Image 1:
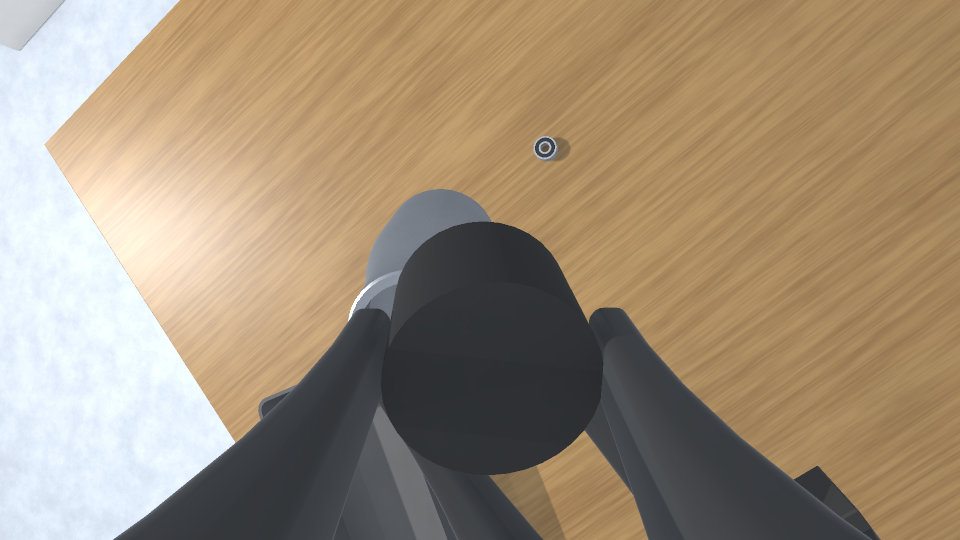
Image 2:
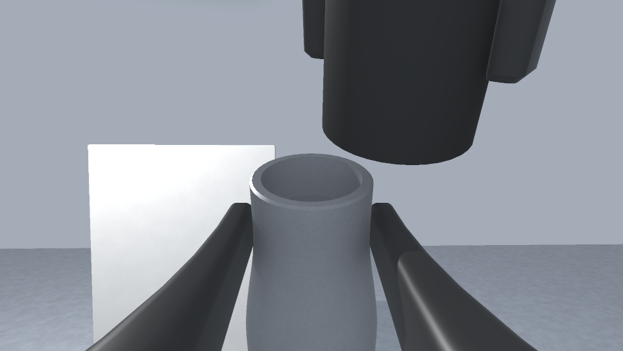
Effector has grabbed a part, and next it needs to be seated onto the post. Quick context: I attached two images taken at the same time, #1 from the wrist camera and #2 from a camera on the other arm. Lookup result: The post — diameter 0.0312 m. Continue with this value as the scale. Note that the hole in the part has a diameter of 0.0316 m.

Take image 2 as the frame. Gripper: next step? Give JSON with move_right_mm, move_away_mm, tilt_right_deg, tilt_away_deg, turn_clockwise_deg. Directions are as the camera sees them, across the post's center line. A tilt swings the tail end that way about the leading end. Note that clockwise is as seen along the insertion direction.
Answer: {"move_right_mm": -19.9, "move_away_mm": -2.3, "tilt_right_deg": -1, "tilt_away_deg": 6, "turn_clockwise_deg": 0}
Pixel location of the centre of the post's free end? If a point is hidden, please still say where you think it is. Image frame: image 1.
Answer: [414, 334]
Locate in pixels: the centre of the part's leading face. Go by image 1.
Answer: [481, 303]
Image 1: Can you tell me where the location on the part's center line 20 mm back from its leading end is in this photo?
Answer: [488, 351]
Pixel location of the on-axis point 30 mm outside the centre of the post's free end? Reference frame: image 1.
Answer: [394, 399]
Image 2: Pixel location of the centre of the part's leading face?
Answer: [395, 128]
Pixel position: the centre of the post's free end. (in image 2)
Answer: [311, 176]
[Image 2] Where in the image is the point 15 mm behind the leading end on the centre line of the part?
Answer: [404, 65]
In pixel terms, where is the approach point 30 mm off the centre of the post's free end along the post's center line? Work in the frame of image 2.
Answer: [311, 53]
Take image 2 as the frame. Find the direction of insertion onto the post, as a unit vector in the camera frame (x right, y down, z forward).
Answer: [0.00, 0.90, 0.44]
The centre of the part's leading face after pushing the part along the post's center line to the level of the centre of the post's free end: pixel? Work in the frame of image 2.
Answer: [390, 176]
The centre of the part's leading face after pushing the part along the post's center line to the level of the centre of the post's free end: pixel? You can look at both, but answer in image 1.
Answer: [481, 283]
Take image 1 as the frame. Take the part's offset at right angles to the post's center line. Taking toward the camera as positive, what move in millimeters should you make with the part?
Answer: -15 mm
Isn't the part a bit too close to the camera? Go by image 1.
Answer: Yes
